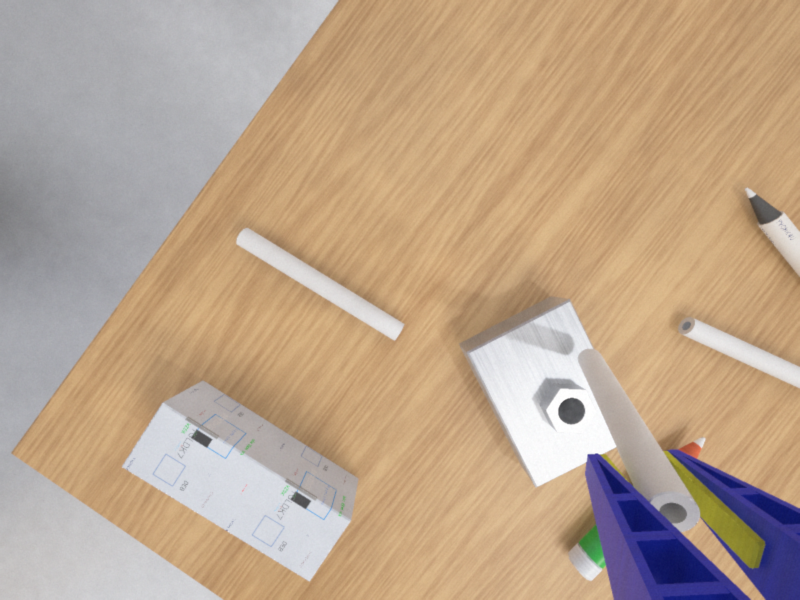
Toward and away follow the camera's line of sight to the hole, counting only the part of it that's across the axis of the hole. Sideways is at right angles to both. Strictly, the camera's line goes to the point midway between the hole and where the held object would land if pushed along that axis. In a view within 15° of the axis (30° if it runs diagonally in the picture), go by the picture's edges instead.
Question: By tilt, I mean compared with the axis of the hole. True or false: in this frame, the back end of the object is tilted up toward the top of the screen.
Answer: False
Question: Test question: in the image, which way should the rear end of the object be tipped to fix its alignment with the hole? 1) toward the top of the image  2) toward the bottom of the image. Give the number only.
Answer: 1
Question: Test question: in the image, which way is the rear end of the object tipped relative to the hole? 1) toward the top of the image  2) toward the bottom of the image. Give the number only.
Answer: 2
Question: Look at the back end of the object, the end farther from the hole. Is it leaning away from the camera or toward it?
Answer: Toward it
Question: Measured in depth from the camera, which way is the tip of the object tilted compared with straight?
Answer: Away from the camera
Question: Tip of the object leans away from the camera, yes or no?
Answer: Yes
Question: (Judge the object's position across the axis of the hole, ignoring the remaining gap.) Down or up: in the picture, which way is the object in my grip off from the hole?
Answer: up
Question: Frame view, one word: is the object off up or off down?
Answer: up
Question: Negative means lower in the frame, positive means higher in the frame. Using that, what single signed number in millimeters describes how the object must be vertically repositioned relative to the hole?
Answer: -24.1 mm
